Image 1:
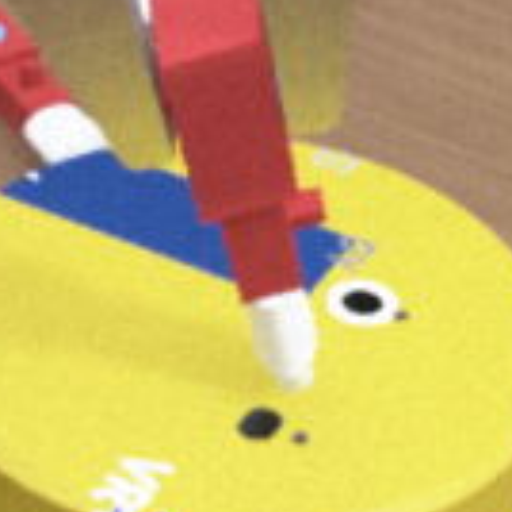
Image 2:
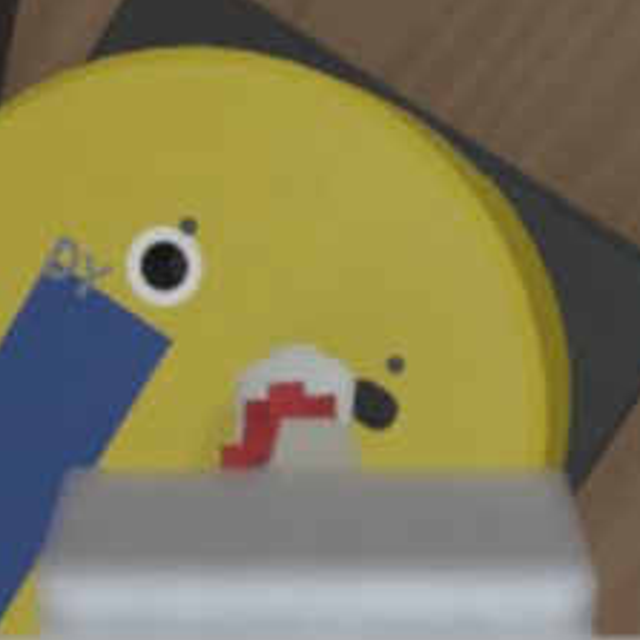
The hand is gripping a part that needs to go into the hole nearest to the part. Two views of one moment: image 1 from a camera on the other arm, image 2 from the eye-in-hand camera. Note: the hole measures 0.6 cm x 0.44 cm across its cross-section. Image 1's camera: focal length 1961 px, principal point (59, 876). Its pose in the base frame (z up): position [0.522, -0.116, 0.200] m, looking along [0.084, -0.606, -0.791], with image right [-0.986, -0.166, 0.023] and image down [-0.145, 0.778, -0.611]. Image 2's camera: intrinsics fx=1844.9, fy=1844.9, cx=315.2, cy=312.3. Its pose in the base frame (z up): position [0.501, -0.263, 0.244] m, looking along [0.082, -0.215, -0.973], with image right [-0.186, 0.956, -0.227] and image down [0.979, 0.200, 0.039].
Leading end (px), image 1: (293, 373)
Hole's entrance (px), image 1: (260, 424)
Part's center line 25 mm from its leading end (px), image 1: (257, 227)
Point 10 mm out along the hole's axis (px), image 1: (269, 352)
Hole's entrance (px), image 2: (370, 404)
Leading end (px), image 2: (295, 362)
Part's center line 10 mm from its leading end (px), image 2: (294, 396)
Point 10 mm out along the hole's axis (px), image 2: (350, 413)
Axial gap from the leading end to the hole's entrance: 1.0 mm
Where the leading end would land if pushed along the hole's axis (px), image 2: (297, 361)
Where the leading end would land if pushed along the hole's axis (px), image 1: (292, 380)

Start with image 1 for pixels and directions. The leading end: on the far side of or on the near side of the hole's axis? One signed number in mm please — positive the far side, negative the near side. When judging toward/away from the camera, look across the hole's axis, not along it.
8.6

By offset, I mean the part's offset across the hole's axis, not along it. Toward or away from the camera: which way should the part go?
Toward the camera

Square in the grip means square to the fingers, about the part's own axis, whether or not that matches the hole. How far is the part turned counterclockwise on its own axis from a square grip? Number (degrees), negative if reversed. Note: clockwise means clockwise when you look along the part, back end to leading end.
4

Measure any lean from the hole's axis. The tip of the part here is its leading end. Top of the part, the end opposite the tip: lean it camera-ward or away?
Away

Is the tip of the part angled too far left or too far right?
Too far right

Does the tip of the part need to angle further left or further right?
Further left

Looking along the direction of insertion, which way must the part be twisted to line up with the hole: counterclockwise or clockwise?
clockwise

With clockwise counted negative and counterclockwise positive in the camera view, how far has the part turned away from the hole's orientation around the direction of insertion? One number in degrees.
+35°

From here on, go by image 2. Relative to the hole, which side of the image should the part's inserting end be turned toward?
Right

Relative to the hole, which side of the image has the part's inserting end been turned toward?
Left
